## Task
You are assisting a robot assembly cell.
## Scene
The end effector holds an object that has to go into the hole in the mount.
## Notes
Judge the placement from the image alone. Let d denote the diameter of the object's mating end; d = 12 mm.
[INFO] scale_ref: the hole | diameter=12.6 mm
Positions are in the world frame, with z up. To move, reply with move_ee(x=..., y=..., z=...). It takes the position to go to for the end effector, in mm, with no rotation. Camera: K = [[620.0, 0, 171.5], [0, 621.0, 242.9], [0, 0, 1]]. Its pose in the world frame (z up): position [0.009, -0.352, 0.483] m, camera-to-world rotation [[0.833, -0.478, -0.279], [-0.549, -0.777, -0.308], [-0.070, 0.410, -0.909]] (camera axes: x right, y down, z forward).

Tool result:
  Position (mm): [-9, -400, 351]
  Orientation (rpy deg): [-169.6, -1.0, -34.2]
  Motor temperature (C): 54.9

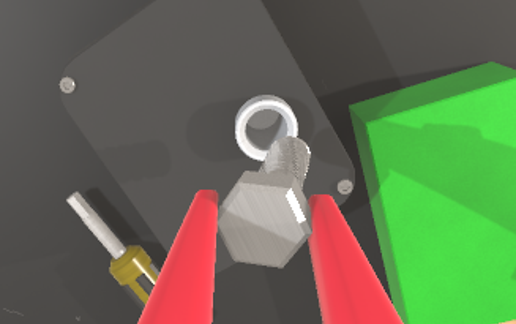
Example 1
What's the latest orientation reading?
[-169.6, -1.0, -34.2]

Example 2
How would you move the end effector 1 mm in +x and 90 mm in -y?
move_ee(x=-8, y=-490, z=351)

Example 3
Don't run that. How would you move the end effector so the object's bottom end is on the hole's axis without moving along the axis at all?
move_ee(x=-12, y=-393, z=351)
